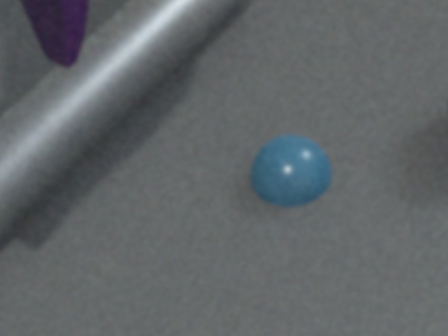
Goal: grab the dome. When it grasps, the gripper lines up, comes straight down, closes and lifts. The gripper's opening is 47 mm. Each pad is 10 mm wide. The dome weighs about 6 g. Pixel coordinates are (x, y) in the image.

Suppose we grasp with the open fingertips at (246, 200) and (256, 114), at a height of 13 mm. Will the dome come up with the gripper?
No
